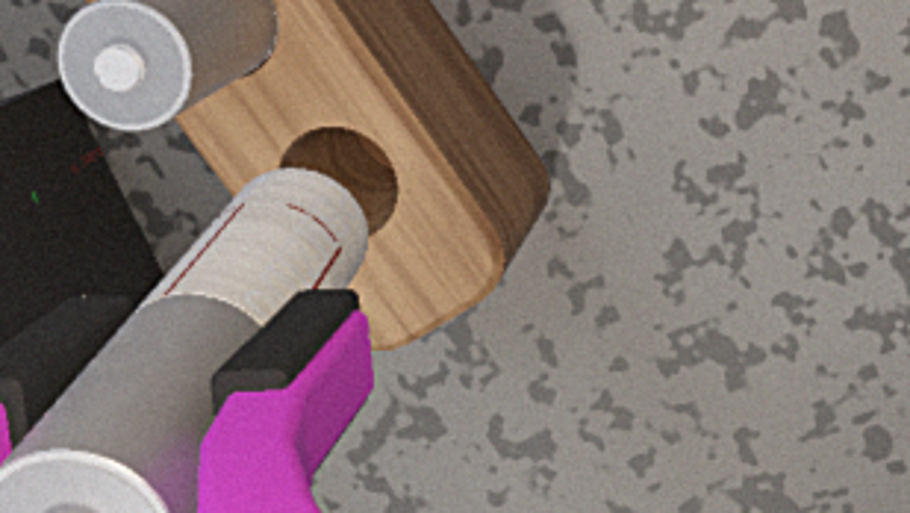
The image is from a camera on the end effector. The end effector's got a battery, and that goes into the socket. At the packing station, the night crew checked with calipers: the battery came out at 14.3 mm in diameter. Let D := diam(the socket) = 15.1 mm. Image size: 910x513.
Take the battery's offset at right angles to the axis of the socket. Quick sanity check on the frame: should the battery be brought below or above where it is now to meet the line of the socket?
Below

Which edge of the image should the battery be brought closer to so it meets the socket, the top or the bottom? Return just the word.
bottom

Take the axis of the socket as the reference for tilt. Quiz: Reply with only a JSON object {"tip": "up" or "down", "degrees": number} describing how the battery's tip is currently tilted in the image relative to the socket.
{"tip": "up", "degrees": 5}

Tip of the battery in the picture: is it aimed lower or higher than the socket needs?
higher

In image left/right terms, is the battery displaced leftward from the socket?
No

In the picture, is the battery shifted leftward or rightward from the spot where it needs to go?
It's shifted rightward.

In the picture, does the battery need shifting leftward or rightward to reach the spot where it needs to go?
It needs shifting leftward.

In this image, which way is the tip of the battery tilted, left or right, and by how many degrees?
Left, 3 degrees

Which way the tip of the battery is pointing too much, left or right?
It points too much to the left.

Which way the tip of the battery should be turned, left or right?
It should be turned to the right.
